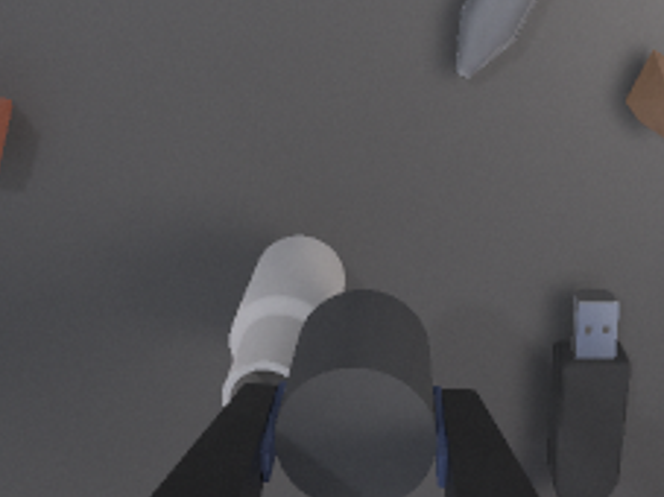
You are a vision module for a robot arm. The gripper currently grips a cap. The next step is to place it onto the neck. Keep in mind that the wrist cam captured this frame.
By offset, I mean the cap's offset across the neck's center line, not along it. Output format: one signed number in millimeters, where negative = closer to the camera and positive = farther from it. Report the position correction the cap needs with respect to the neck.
12
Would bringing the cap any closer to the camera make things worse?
Yes
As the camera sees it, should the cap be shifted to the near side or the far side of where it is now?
the far side
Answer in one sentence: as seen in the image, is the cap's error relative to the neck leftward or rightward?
Its error is rightward.
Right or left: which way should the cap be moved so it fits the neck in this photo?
left
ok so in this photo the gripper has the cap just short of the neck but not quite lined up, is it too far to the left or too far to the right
too far to the right
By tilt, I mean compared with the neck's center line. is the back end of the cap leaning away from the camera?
no
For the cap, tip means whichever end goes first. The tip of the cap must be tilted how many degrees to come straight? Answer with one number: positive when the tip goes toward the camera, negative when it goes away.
+2°
